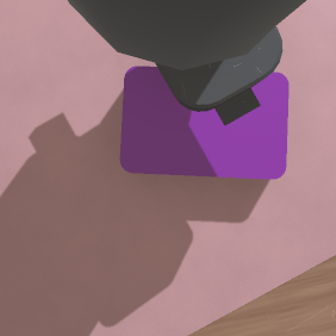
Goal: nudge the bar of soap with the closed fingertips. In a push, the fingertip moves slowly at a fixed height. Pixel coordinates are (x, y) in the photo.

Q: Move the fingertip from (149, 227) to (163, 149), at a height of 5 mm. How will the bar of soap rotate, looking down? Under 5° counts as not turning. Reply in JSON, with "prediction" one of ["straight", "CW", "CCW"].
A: {"prediction": "CW"}
